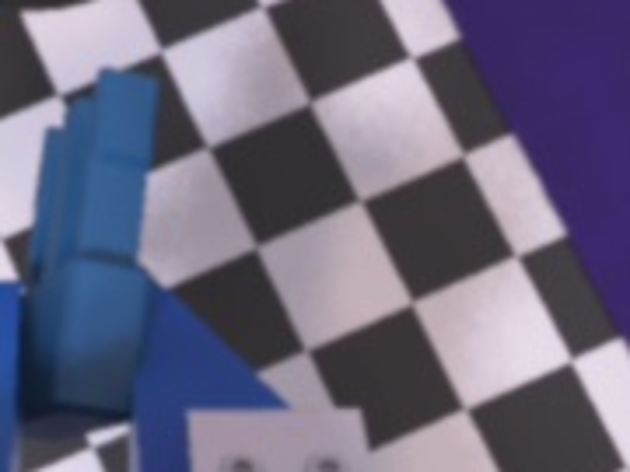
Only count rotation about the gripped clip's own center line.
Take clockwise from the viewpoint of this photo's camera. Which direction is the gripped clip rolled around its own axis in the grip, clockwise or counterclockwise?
Clockwise
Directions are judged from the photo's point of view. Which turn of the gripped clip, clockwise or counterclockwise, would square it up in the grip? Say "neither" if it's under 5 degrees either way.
Counterclockwise
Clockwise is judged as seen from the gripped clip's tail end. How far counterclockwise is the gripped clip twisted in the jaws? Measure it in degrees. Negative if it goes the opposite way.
-17
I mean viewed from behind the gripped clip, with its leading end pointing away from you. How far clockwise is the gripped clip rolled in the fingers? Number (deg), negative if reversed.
17
